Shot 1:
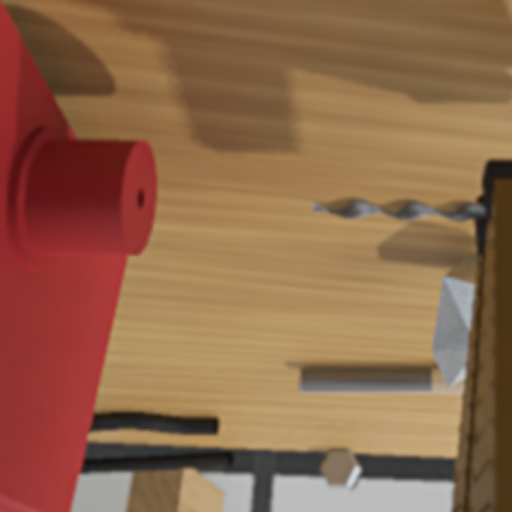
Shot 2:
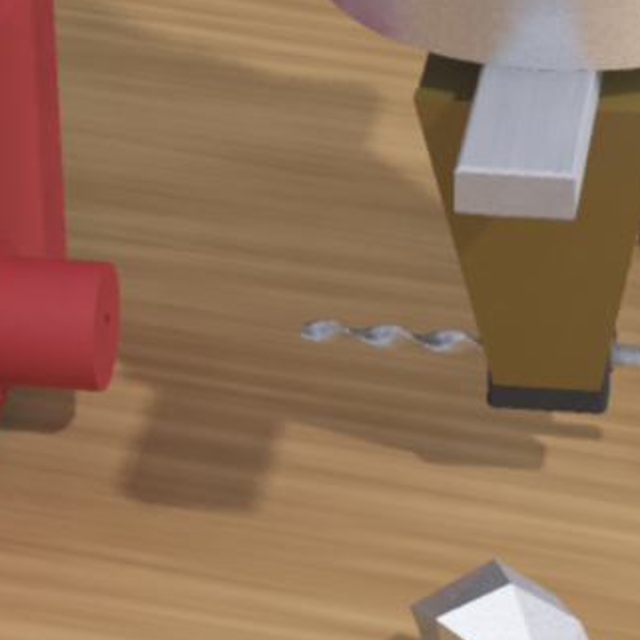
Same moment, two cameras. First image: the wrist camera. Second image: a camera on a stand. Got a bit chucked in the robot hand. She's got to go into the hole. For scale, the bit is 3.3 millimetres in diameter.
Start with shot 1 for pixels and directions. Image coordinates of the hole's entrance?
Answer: (140, 197)

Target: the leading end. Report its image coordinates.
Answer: (314, 207)

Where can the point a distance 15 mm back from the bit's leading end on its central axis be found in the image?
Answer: (413, 209)

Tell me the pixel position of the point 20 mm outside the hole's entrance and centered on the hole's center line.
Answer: (273, 197)

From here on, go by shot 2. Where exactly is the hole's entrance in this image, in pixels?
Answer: (106, 326)

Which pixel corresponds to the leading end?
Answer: (303, 330)

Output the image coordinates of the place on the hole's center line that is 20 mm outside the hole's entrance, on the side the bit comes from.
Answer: (257, 336)

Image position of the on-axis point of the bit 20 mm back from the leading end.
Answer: (454, 342)

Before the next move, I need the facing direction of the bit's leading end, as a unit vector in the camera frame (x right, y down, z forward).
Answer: [-1.00, -0.08, 0.04]

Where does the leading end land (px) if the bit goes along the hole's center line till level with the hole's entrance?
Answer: (106, 317)

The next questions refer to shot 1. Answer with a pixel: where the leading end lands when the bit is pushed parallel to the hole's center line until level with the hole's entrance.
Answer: (139, 206)

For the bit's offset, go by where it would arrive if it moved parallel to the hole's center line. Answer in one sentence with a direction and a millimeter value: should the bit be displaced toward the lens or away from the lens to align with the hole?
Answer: It should be displaced 0.7 mm away from the lens.

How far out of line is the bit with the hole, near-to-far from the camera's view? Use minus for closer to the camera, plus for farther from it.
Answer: -0.7 mm

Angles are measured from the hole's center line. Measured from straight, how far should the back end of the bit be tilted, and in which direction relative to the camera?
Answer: 2°, toward the camera

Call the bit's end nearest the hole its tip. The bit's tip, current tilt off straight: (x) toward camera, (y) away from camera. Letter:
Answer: x
